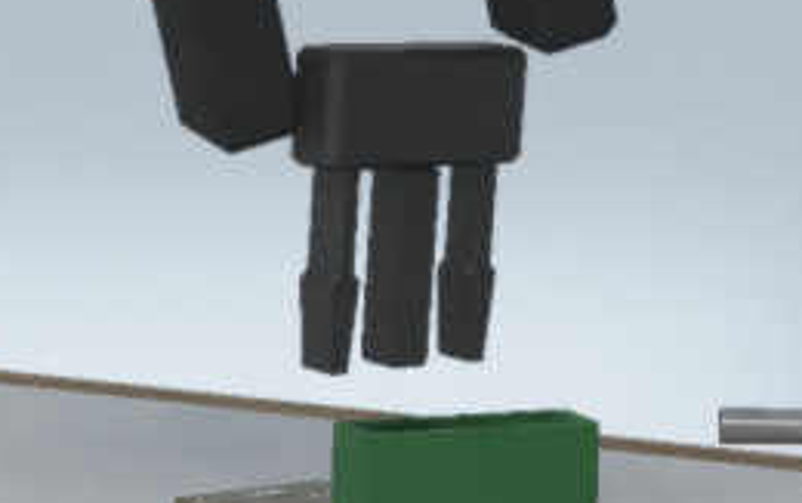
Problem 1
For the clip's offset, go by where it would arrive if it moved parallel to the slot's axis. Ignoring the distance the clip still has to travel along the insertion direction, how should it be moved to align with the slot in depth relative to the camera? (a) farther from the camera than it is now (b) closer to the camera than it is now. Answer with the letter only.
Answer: a
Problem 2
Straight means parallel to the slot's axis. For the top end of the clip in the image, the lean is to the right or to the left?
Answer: right
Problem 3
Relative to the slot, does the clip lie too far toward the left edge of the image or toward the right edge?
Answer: It lies too far toward the left edge.
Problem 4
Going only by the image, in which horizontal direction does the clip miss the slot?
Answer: Leftward
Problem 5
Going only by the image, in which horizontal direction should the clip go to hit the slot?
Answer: Rightward
